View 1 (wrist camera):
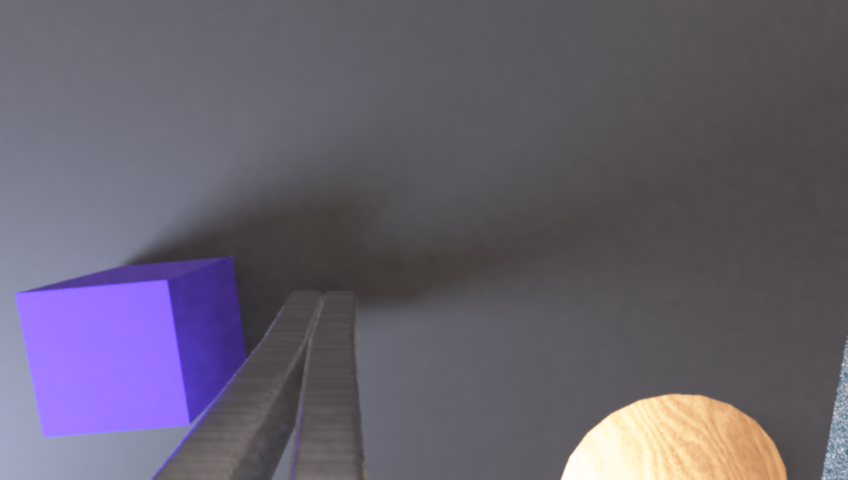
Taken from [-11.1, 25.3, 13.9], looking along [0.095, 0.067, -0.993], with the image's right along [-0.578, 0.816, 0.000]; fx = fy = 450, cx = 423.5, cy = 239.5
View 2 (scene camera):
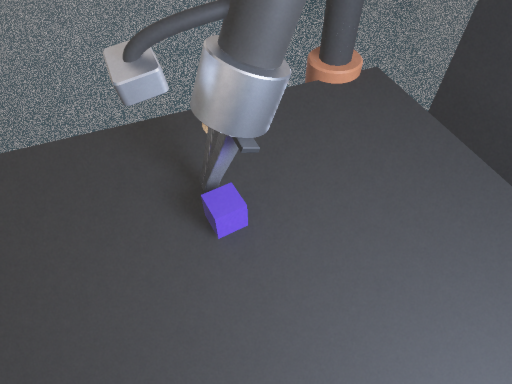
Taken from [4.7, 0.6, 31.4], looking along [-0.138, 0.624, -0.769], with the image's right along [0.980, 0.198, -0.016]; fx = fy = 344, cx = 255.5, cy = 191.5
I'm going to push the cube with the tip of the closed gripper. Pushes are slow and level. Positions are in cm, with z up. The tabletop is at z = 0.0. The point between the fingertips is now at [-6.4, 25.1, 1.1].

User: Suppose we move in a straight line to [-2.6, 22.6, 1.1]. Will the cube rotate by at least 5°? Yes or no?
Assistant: Yes
